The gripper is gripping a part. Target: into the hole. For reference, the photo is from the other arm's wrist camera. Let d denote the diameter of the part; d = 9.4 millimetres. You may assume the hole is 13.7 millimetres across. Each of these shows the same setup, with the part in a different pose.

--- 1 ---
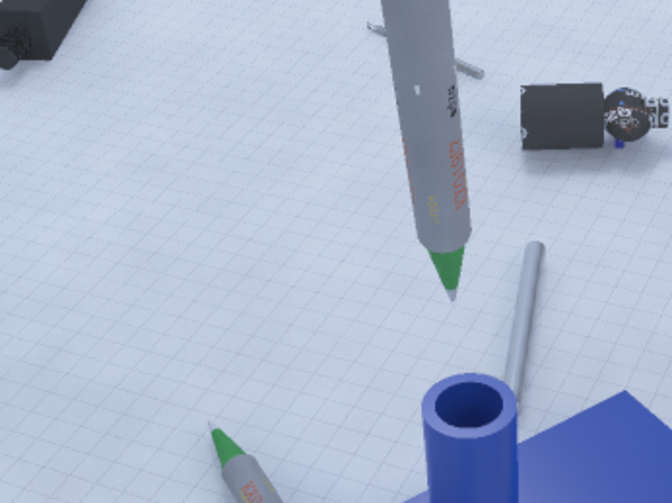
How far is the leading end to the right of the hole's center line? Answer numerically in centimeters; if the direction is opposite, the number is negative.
-0.20

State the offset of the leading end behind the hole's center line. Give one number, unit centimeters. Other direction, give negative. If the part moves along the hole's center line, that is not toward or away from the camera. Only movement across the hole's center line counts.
-0.02
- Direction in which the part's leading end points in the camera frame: [0.07, 0.52, 0.85]

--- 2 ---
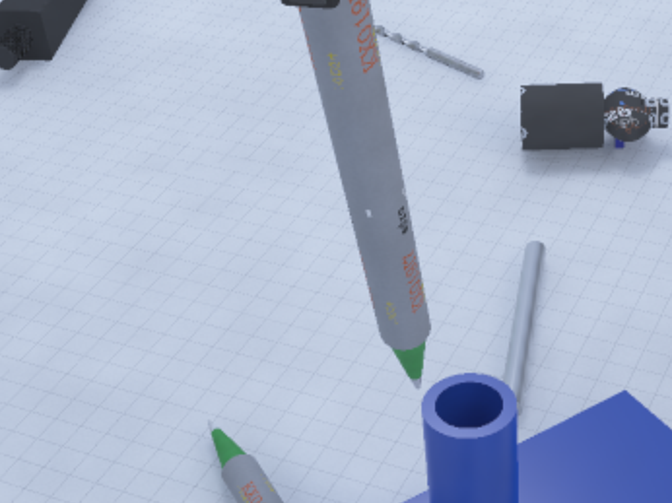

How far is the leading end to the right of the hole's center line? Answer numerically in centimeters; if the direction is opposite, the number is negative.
-0.98

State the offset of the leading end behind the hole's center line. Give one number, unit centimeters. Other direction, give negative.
-0.11
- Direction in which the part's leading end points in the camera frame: [0.09, 0.52, 0.85]

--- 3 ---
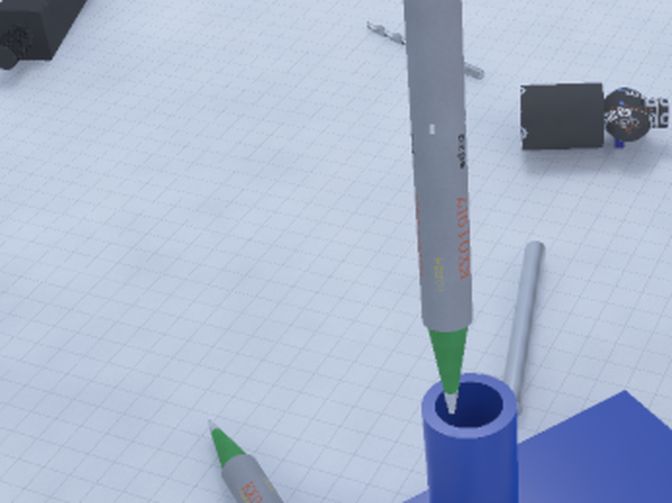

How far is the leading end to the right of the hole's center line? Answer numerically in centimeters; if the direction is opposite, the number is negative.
-0.34

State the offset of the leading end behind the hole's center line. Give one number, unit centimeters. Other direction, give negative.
-0.58
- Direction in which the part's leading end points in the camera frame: [0.04, 0.85, 0.53]

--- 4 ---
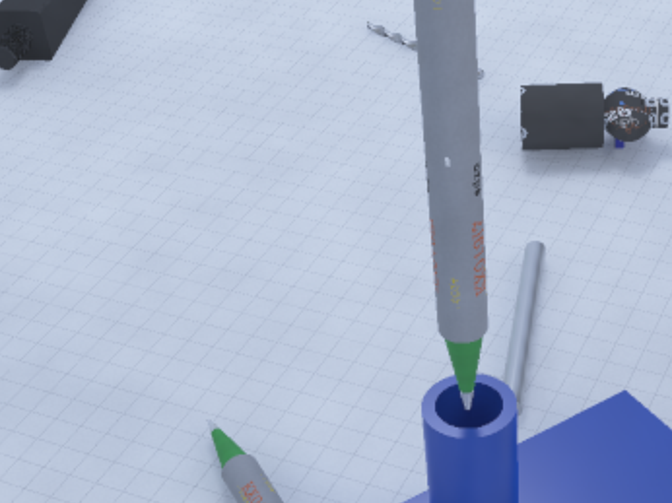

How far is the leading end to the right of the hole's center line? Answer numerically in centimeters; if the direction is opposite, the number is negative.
-0.03

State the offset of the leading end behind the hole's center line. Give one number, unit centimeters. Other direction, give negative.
-0.19
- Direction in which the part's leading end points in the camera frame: [0.05, 0.74, 0.67]

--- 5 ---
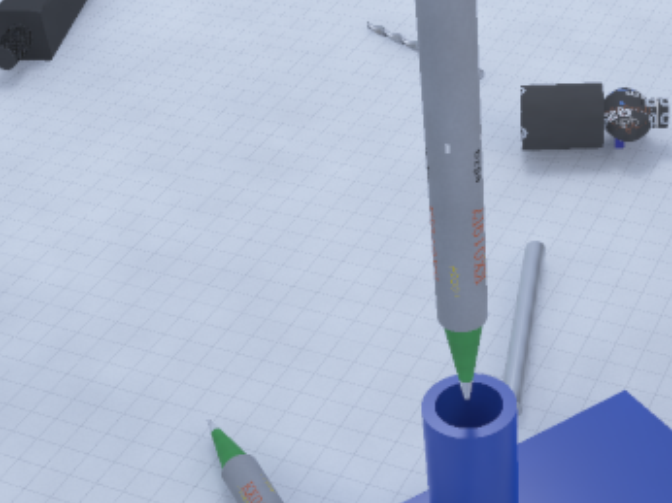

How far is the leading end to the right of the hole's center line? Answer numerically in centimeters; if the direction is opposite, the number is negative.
-0.04

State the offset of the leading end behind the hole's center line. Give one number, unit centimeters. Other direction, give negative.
-0.20
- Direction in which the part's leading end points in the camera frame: [0.05, 0.74, 0.67]

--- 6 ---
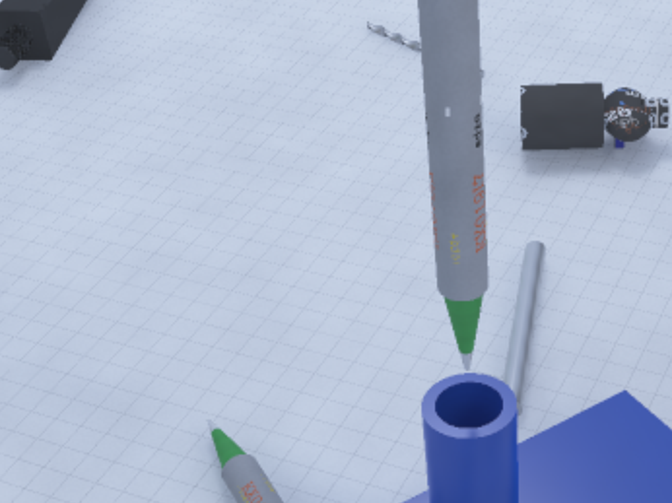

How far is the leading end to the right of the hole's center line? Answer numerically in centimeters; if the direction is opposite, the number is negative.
0.00

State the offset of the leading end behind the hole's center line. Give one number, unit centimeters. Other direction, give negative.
0.00
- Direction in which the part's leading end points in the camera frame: [0.05, 0.74, 0.67]

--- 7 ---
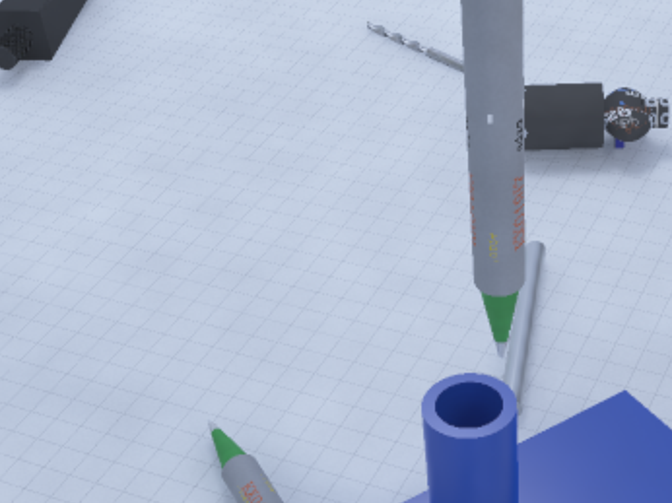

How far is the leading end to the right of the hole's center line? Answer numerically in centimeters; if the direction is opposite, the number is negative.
0.67

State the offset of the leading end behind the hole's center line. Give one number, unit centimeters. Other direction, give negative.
0.19
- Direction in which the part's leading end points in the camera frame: [0.04, 0.67, 0.74]

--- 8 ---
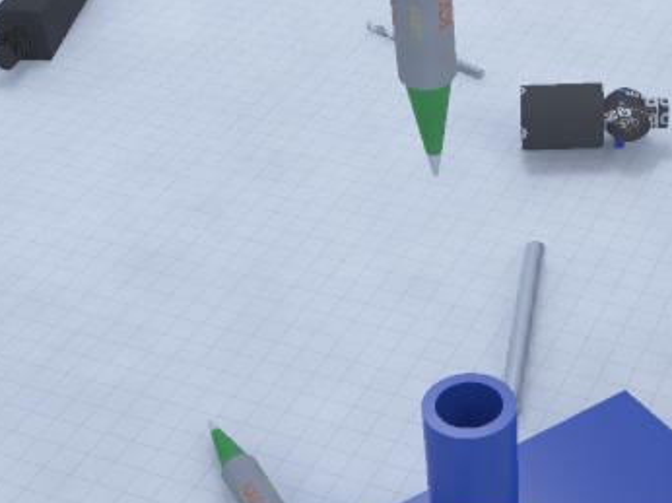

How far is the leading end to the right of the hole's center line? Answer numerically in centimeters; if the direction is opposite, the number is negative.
-0.36
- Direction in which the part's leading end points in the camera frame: [0.05, 0.67, 0.74]
